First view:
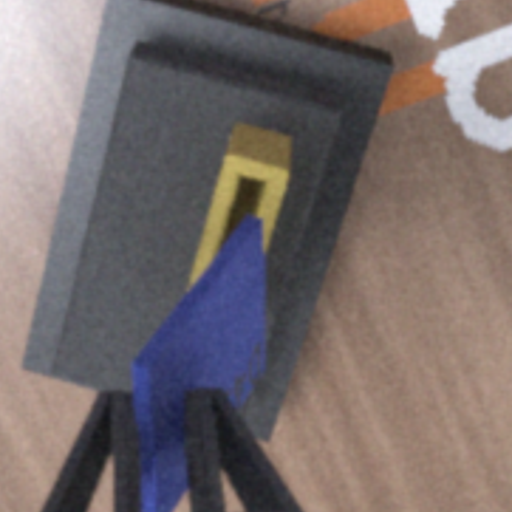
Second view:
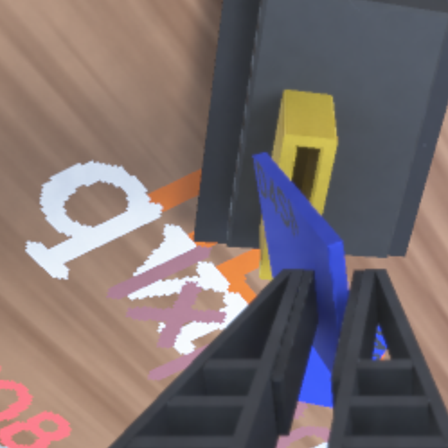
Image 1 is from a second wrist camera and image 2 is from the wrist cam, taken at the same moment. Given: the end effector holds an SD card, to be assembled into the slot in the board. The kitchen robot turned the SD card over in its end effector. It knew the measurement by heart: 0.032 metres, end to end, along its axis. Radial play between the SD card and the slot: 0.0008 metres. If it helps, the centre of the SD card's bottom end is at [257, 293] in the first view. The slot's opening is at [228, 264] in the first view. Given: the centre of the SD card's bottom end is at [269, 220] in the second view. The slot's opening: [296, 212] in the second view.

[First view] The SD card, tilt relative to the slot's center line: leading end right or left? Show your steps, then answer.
Leading end at [257, 293]
30 mm back along its center line: [153, 441]
If it were straight, that would be at [240, 418]
The difference has a component of 83.0 px left
At about 9.23 px/mm, that's 83.0 / 9.23 = 9.0 mm
Its rear end leans asin(9.0 / 30) = 17° that way, so its leading end points right
=> right
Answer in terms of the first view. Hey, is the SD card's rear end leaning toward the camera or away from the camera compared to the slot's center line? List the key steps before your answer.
Leading end at [257, 293]
30 mm back along its center line: [153, 441]
If it were straight, that would be at [240, 418]
The difference has a component of 49.6 px away from the camera
At about 7.89 px/mm, that's 49.6 / 7.89 = 6.3 mm
Its rear end leans asin(6.3 / 30) = 12° that way, so its leading end points toward the camera
=> away
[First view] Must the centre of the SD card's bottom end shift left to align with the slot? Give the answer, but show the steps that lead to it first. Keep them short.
Leading end at [257, 293], slot at [228, 264]
Gap along the axis ≈ 4.1 mm
Pushed straight in, it lands at [259, 280]
Its miss has a component of 33.0 px right
Scale that way ≈ 7.51 px/mm
Offset = 33.0 / 7.51 = 4.4 mm
=> yes
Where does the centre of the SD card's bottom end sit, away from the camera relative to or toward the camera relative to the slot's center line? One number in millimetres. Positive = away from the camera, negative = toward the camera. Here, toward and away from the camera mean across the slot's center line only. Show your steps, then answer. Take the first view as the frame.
The first view: leading end at [257, 293], slot at [228, 264]
The second view: leading end at [269, 220], slot at [296, 212]
Let g be the gap along the axis, d the offset away from the first view's camera, and s the offset to the right in the first view
s ≈ 4.4 mm
In the first view it looks 3.0 mm out along the axis: 0.42 g + 0.9 d - 0.03 s = 3.0
In the second view it looks 1.1 mm out along the axis: 0.62 g - 0.78 d - 0.05 s = 1.1
Solving: g = 4.1 mm, d = 1.6 mm
=> +1.6
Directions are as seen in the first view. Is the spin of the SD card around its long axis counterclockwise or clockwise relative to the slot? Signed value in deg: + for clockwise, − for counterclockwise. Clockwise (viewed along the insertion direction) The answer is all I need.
-14
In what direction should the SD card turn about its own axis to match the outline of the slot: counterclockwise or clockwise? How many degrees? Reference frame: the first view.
14° clockwise
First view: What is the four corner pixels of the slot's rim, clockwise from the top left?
[240, 175], [267, 182], [217, 348], [191, 341]
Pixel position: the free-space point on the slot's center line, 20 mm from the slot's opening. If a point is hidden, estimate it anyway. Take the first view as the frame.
[214, 335]
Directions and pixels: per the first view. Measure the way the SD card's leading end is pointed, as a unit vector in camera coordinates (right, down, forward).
[0.47, -0.45, 0.76]
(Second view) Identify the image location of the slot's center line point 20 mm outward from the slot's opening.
[299, 296]
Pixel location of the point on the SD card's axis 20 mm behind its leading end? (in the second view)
[313, 279]
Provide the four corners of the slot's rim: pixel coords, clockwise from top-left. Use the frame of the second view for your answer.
[297, 148], [320, 150], [296, 271], [274, 269]
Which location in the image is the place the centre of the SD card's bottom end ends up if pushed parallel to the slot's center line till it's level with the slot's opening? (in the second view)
[269, 205]
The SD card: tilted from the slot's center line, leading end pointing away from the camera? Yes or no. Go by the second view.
yes
